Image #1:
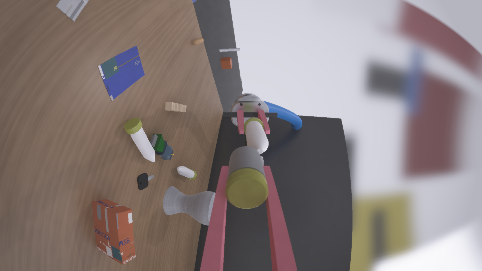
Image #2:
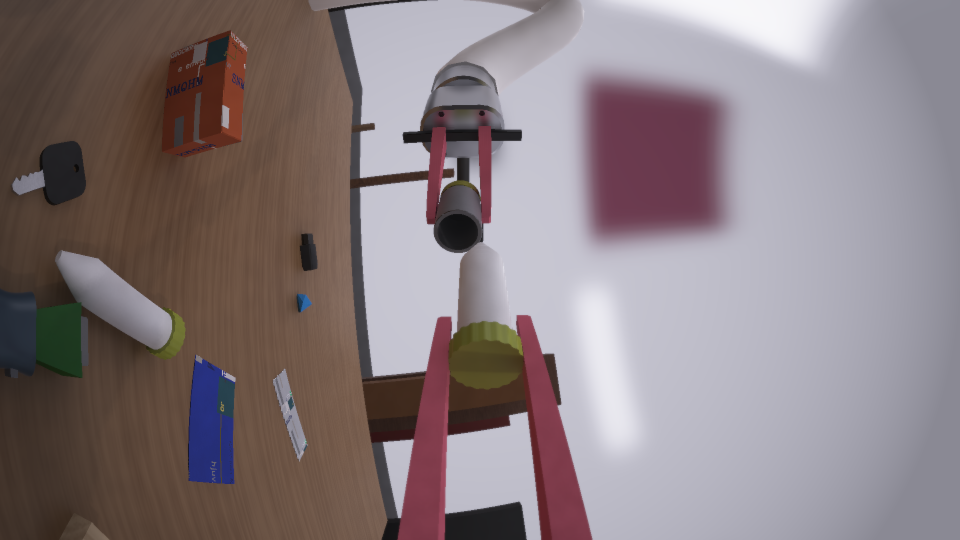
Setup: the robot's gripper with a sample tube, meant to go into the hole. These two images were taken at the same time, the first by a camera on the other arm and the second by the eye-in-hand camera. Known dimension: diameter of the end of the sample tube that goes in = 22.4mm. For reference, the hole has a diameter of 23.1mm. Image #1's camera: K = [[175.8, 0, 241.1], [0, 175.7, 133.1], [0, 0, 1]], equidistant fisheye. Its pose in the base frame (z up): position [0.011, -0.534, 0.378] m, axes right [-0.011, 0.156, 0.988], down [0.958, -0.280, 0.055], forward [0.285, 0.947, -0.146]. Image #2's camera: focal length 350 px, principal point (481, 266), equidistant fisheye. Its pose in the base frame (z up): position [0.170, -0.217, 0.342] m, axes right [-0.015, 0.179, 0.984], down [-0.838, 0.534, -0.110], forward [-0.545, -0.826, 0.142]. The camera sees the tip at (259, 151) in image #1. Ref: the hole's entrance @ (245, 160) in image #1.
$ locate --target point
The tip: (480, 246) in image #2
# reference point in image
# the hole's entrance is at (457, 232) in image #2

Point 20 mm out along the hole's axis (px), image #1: (245, 151)
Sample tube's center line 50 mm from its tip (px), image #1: (255, 135)
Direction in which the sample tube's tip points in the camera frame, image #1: [0.00, 0.29, -0.96]
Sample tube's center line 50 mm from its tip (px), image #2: (483, 302)
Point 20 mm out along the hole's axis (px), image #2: (456, 250)
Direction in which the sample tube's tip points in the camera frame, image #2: [-0.02, -0.54, 0.84]
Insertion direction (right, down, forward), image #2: [-0.02, -0.54, 0.84]
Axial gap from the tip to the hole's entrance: 4.7 mm
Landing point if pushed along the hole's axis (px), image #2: (480, 242)
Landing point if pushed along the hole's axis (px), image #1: (260, 153)
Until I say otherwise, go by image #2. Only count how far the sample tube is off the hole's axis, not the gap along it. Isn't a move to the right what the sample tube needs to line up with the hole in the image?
No
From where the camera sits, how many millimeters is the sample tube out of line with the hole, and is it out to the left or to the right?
13.0 mm, to the right
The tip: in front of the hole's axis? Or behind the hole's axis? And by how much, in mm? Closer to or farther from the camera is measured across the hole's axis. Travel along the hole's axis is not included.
Behind, 6.3 mm
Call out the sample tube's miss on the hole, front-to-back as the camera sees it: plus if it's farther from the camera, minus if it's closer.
+6.3 mm
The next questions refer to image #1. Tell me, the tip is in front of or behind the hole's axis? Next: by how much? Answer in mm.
In front, 4.7 mm
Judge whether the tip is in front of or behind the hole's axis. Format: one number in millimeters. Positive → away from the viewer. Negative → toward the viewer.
-4.7
